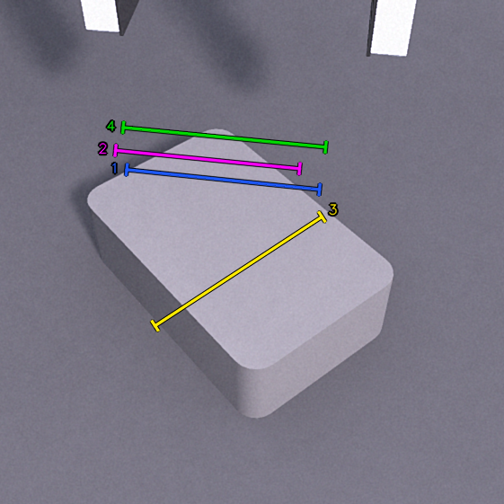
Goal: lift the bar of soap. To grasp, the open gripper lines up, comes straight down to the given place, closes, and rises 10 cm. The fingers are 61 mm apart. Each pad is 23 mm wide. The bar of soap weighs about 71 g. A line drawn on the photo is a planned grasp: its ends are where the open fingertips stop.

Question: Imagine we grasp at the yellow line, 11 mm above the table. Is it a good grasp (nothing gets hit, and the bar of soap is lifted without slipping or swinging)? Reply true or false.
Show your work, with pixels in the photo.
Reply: Open fingertips: (155, 325) and (321, 216)
Way in: clear.
The fingers overlap it by 11 mm from their tips.
Width at the pads: 50 mm
Once gripped, the pads press on it head-on.
Weight: about 71 g
Center of mass: (234, 260), 4 mm horizontally from the middle of where it's gripped
The pads can hold that.
Answer: true
